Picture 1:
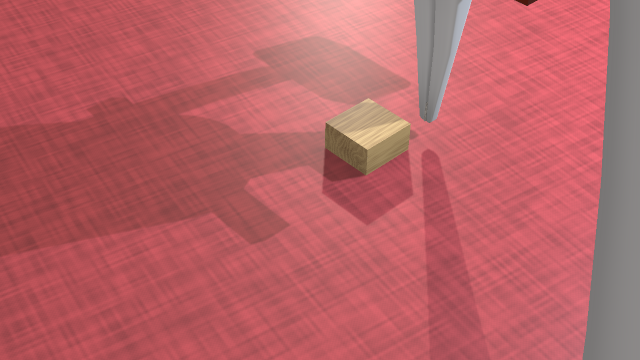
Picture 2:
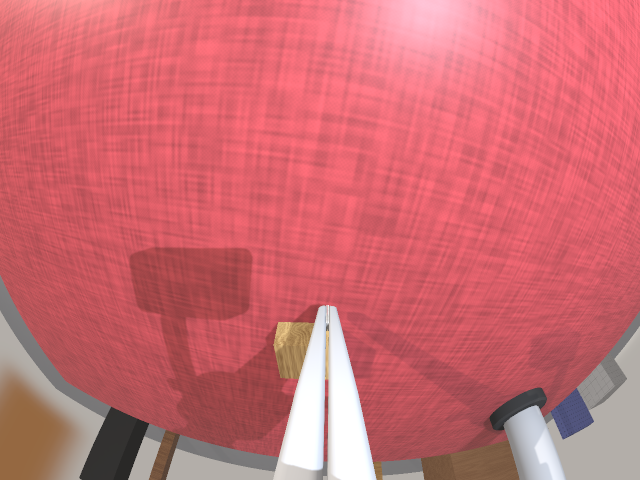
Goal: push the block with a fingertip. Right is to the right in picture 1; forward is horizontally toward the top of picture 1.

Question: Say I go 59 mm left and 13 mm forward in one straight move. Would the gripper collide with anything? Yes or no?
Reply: Yes
